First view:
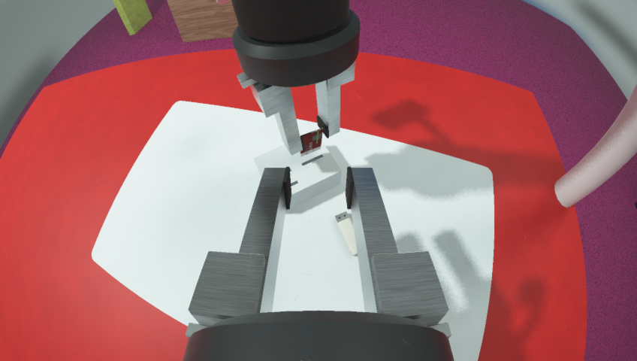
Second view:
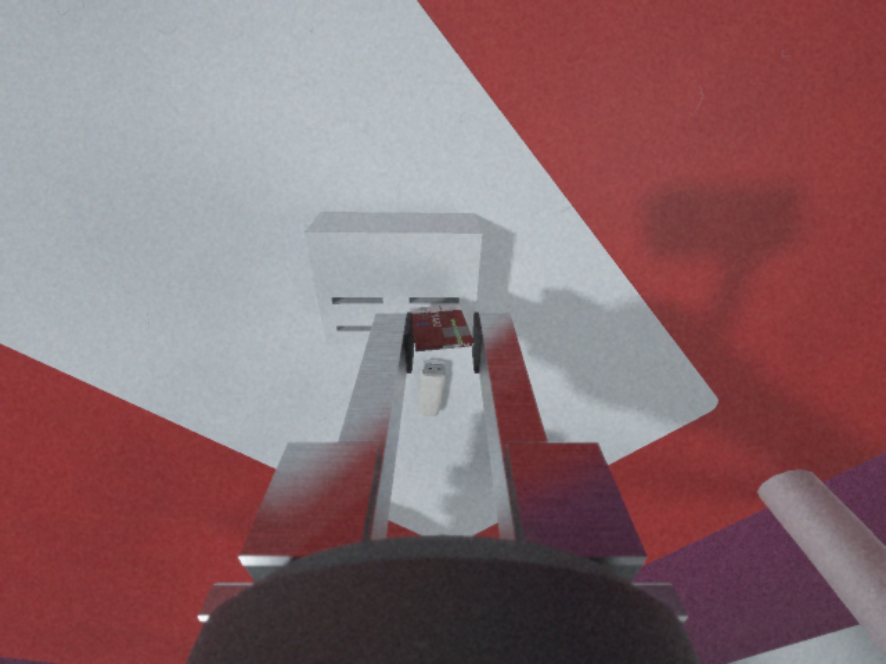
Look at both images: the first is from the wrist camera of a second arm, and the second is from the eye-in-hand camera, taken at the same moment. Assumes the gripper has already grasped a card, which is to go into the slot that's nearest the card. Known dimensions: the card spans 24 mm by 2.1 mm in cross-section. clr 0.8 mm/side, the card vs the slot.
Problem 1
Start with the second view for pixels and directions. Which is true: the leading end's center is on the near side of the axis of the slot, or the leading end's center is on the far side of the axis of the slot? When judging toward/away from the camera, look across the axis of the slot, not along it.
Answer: near side

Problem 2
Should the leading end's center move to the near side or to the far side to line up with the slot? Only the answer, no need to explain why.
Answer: far side

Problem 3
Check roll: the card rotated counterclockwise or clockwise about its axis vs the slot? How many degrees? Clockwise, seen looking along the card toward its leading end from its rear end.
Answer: counterclockwise, 1°

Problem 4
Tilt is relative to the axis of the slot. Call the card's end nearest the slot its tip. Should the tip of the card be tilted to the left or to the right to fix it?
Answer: The tip should be tilted to the right.

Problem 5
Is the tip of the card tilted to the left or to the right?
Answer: The tip is tilted to the left.
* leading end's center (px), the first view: (310, 152)
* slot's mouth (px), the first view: (312, 160)
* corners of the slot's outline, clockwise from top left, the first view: (301, 163), (321, 154), (323, 156), (302, 166)
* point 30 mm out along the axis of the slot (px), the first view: (311, 143)
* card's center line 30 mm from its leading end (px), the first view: (311, 133)
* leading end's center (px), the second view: (434, 307)
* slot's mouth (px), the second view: (434, 300)
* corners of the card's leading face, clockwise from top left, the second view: (408, 308), (459, 304), (458, 307), (409, 311)
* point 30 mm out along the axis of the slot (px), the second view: (435, 334)
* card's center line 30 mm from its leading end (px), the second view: (444, 344)
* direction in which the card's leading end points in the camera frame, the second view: [-0.16, -0.55, 0.82]
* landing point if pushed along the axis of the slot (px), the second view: (433, 295)
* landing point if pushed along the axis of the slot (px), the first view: (311, 158)

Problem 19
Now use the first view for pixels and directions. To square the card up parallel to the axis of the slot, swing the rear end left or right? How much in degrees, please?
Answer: left, 6°

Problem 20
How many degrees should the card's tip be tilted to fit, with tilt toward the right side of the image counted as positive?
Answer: 6°
